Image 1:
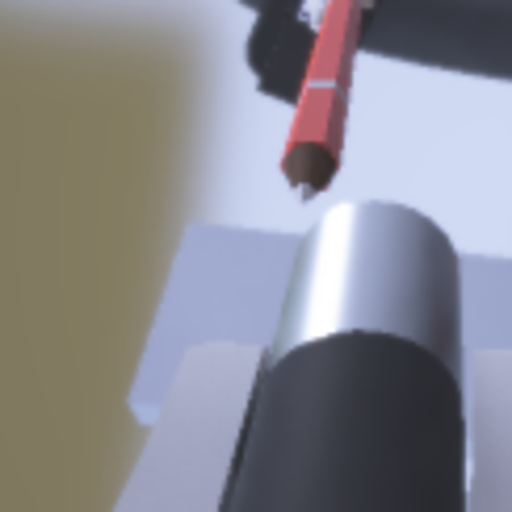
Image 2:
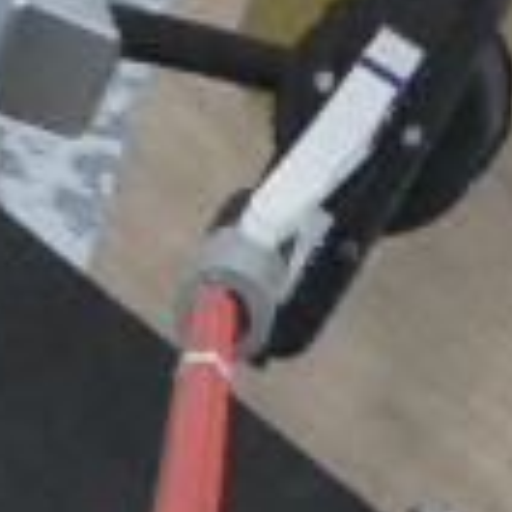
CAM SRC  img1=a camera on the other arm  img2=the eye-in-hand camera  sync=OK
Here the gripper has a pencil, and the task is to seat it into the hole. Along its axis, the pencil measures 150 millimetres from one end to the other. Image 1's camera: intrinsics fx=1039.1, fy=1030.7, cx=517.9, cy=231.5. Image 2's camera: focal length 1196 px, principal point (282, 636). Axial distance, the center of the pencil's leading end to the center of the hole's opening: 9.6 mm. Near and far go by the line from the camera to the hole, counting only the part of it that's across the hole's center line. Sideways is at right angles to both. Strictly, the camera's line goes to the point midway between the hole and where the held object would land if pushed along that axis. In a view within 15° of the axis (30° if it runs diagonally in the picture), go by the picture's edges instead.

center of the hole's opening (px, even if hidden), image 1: (377, 274)
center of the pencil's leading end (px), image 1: (302, 201)
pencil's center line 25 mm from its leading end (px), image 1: (316, 137)
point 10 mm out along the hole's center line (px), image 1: (382, 232)
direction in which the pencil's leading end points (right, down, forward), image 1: [0.11, 0.39, -0.92]
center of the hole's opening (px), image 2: (222, 316)
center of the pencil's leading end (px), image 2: (215, 280)
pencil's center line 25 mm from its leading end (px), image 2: (208, 335)
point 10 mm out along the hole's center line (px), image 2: (214, 336)
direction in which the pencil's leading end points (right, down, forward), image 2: [0.00, -0.58, 0.81]
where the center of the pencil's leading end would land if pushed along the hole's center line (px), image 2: (223, 262)
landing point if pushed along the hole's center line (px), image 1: (291, 240)
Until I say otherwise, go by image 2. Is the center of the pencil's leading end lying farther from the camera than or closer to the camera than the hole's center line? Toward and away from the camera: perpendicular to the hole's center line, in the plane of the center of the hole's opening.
closer
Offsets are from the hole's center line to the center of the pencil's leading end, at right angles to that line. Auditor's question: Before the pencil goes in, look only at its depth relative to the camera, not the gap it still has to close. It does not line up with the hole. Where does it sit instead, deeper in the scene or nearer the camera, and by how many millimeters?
Nearer the camera, 9.4 mm
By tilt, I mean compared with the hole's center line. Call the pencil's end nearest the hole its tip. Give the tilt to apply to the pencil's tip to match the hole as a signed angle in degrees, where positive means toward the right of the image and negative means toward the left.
+5°
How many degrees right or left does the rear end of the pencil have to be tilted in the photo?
5° left.
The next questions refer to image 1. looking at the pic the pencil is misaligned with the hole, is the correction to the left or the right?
to the right
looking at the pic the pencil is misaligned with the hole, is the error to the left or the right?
to the left
